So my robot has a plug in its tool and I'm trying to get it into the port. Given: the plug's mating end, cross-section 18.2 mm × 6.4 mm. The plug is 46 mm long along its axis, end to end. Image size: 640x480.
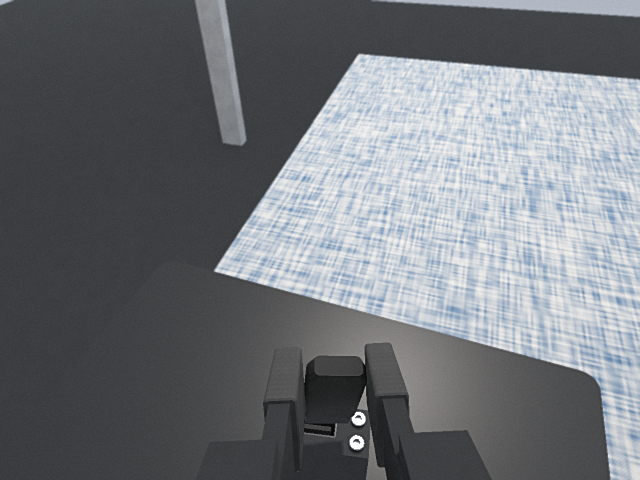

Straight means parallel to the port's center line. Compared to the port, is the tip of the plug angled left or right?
Left.
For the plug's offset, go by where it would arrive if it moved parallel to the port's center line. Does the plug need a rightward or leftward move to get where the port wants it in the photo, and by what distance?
Leftward, 5.3 mm
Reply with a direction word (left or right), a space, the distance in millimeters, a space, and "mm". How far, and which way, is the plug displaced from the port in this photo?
right 5.3 mm
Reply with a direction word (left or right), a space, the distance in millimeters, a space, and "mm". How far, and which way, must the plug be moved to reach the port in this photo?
left 5.3 mm
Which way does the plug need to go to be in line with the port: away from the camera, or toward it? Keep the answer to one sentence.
It needs to go away from the camera.
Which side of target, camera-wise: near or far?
Near.
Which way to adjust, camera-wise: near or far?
Far.
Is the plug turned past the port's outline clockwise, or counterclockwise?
counterclockwise
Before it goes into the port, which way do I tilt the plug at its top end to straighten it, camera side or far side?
Far side
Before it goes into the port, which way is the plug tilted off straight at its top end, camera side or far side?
Camera side
